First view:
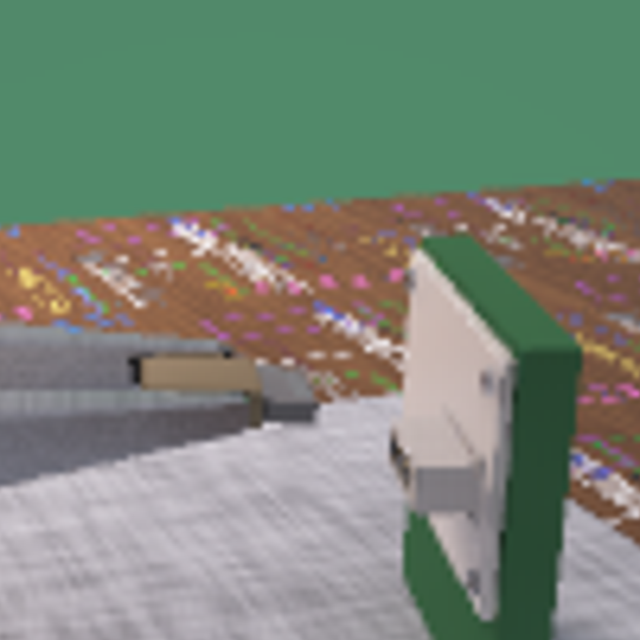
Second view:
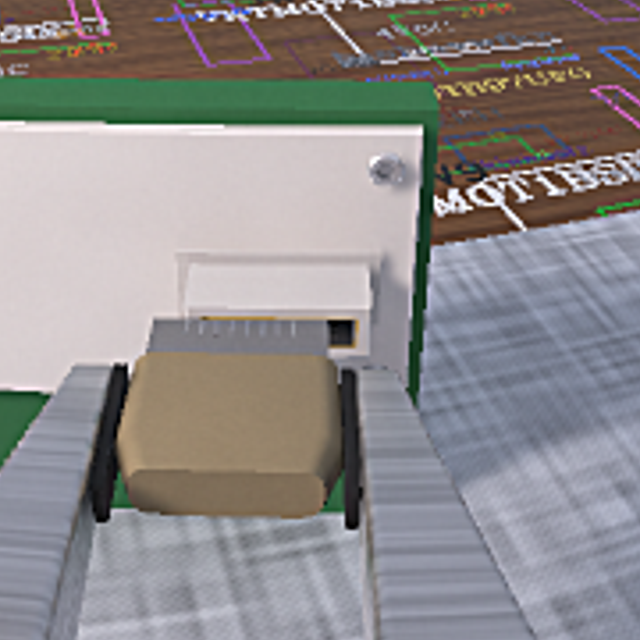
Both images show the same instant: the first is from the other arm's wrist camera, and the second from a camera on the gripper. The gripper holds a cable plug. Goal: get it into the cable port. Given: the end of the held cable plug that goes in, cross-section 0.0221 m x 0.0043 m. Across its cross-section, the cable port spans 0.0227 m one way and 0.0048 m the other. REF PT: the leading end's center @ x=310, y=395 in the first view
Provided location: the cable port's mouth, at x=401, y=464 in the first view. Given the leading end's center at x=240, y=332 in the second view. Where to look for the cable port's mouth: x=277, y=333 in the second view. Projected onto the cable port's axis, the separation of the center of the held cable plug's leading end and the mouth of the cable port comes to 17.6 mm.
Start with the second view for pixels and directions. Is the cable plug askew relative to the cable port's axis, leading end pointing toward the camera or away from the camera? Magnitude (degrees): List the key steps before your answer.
Leading end at x=240, y=332
30 mm back along its center line: x=226, y=483
If it were straight, that would be at x=228, y=496
The difference has a component of 12.9 px toward the camera
At about 6.57 px/mm, that's 12.9 / 6.57 = 2.0 mm
Its rear end leans asin(2.0 / 30) = 4° that way, so its leading end points away from the camera
=> Away, 4°

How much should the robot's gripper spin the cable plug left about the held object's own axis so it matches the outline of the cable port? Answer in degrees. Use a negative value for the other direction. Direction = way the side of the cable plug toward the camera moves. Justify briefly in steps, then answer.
Across its leading end, its midline runs from x=154, y=330 to x=327, y=333
Matched to the cable port, that would run from x=154, y=330 to x=327, y=333
So it's rolled about 0°
=> 0

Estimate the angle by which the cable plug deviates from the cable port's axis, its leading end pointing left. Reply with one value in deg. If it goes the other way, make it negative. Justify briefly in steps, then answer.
Leading end at x=240, y=332
30 mm back along its center line: x=226, y=483
If it were straight, that would be at x=228, y=496
The difference has a component of 2.0 px left
At about 9.54 px/mm, that's 2.0 / 9.54 = 0.2 mm
Its rear end leans asin(0.2 / 30) = 0° that way
=> 0

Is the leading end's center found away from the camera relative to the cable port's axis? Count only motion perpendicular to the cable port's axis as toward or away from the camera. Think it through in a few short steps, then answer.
The second view: leading end at x=240, y=332, cable port at x=277, y=333
The first view: leading end at x=310, y=395, cable port at x=401, y=464
Let g be the gap along the axis, d the offset away from the second view's camera, and s the offset to the right in the second view
s ≈ -5.0 mm
In the second view it looks 0.1 mm out along the axis: 0.59 g + 0.8 d + 0.02 s = 0.1
In the first view it looks 17.1 mm out along the axis: 0.98 g + 0.08 d - 0.17 s = 17.1
Solving: g = 17.6 mm, d = -12.7 mm
=> No
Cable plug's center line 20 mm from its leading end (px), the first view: x=205, y=391
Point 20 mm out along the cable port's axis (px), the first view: x=298, y=467
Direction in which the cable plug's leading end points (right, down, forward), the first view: [0.99, 0.02, 0.12]
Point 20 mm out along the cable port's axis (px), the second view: x=275, y=421
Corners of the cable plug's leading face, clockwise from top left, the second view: x=153, y=316, x=328, y=319, x=327, y=347, x=155, y=344
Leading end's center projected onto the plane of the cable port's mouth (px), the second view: x=246, y=259
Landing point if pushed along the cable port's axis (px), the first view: x=400, y=393

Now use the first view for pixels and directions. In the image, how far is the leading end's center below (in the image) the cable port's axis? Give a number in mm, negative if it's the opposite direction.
-13.6

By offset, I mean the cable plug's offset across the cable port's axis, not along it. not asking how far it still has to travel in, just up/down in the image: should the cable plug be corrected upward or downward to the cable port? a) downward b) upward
a
